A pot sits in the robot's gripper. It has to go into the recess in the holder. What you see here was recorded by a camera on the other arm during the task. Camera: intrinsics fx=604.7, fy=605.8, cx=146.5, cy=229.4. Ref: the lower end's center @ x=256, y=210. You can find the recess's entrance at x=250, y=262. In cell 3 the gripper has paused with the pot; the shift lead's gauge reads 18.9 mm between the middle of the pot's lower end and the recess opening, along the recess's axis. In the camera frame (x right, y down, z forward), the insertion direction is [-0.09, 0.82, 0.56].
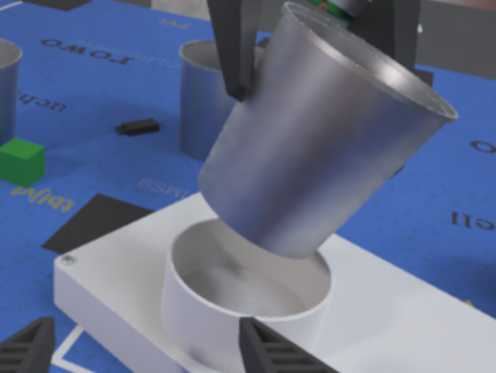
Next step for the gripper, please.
Swing the pot's back end 22° to the left and 7° toward the viewer, pivoting on its lower end. Shift the pot 8 mm toward the viewer. Then push it straight in.
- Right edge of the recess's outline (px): x=331, y=281
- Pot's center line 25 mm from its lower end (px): x=294, y=159
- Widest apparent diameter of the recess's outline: 163 px
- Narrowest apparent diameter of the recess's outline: 94 px
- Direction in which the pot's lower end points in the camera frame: [-0.47, 0.73, 0.50]
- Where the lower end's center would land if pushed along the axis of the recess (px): x=247, y=250
